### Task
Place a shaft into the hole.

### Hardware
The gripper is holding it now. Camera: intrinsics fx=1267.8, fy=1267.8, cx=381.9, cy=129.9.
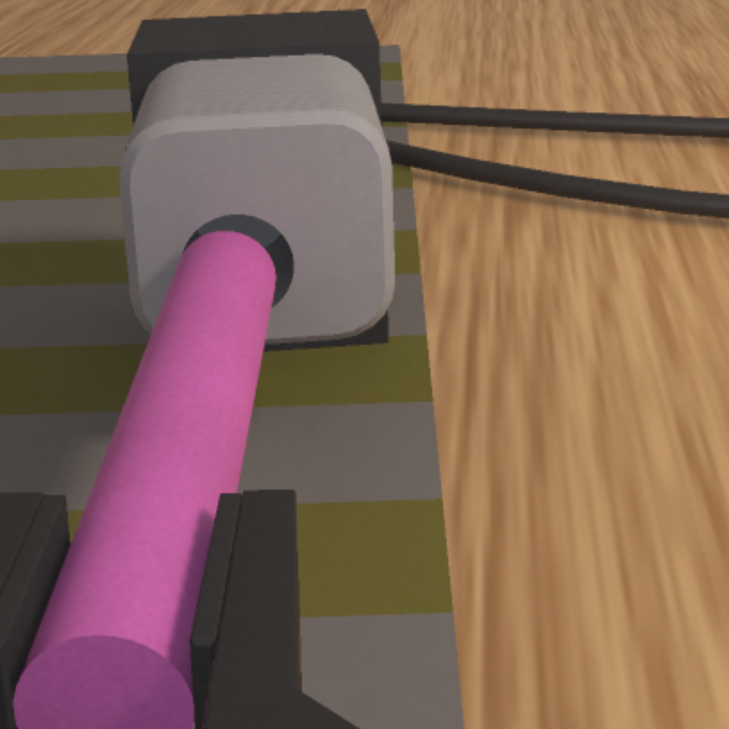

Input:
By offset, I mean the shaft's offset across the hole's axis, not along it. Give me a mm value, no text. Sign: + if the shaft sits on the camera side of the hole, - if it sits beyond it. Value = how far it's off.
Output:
-1.0

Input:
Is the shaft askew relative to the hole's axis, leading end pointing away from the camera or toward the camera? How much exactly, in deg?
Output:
toward, 1°

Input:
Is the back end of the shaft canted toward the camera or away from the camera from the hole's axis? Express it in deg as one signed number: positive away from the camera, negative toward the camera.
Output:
1

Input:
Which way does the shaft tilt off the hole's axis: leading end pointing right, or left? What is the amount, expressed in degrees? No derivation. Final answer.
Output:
right, 5°

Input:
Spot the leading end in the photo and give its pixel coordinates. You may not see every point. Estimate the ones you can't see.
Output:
(226, 277)

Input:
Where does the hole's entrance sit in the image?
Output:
(237, 267)

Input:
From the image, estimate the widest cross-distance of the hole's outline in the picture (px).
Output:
114 px

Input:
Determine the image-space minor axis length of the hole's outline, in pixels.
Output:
104 px

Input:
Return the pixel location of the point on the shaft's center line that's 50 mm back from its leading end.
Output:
(178, 447)

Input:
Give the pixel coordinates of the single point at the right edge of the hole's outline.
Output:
(294, 270)

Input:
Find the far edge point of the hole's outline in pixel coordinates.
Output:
(234, 319)

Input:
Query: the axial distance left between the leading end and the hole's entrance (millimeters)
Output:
1.8 mm

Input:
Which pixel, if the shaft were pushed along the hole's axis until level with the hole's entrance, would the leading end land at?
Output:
(226, 272)

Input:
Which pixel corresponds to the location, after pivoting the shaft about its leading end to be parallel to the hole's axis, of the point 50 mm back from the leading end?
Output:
(214, 445)
